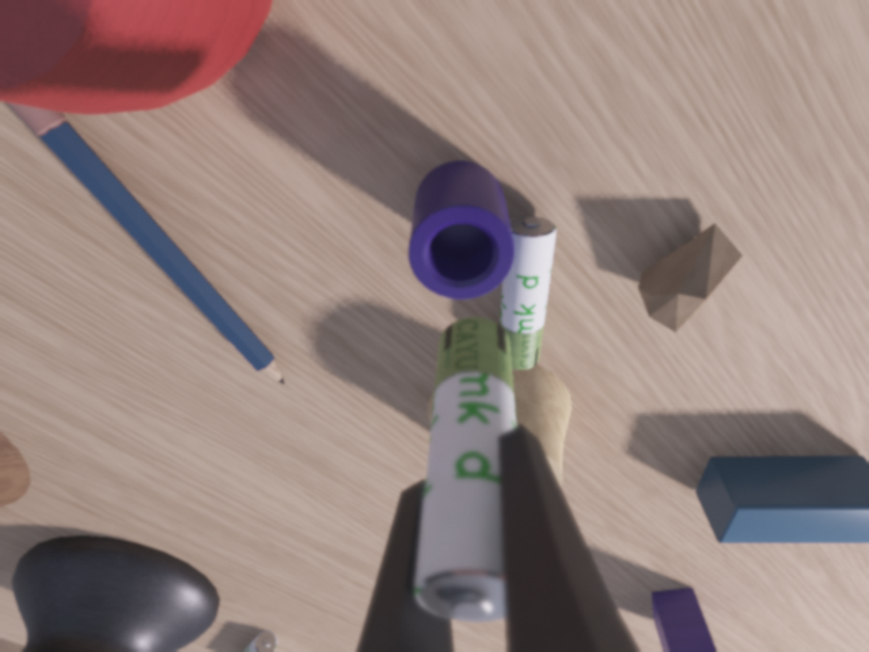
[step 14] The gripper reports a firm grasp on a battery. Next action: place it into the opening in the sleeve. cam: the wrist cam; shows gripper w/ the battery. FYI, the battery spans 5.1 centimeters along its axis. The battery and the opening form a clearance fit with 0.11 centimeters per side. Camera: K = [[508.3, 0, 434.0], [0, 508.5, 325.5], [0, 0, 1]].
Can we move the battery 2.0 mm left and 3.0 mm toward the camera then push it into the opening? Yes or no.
No. Tilt the battery's rear end 3° right, pivoting on its leading end. Then make that move, and slide it straight in.
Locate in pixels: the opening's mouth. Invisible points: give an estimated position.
(461, 255)
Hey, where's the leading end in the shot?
(474, 343)
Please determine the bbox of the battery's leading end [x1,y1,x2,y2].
[439, 315, 509, 369]
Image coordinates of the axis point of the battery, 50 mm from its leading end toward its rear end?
(470, 600)
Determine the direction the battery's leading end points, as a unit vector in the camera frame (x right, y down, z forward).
[0.07, -0.62, 0.78]
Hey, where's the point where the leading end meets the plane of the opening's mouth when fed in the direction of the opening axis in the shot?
(469, 265)
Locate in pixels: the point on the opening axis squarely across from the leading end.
(463, 332)
